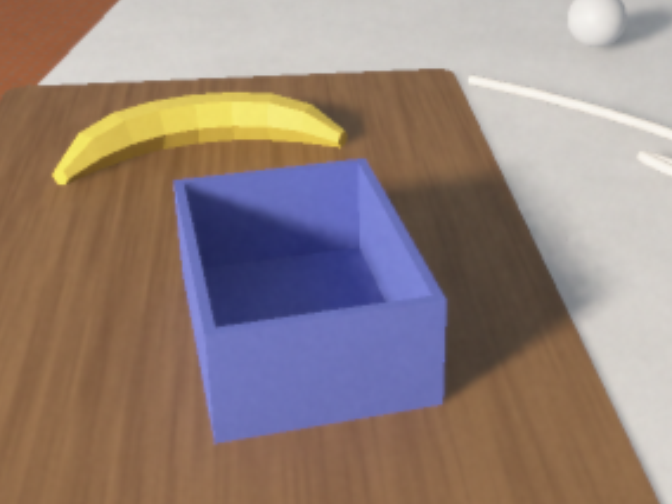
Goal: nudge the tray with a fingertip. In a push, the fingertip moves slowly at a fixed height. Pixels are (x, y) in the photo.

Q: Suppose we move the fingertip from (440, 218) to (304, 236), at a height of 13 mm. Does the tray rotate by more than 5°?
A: Yes.
